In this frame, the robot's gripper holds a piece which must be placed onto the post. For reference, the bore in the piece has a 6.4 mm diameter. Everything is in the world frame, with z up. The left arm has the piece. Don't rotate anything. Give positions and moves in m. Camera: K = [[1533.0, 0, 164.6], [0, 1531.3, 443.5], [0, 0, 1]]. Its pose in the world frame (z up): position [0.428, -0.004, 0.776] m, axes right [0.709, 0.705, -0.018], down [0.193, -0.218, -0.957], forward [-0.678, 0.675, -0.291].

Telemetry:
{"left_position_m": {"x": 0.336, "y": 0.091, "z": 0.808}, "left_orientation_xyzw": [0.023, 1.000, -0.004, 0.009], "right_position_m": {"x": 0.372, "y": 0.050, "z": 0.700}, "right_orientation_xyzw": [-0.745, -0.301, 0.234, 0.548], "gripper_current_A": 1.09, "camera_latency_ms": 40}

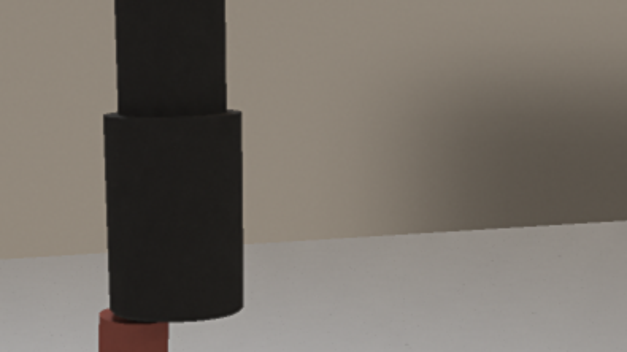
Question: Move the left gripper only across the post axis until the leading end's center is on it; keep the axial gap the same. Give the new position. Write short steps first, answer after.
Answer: Now at {"x": 0.336, "y": 0.091, "z": 0.808}
Move by {"x": -0.003, "y": -0.002, "z": 0.000}
x: 0.336 - 0.003 = 0.333
y: 0.091 - 0.002 = 0.089
z: 0.808 + 0.000 = 0.808
So: {"x": 0.333, "y": 0.089, "z": 0.808}

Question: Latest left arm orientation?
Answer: [0.023, 1.000, -0.004, 0.009]
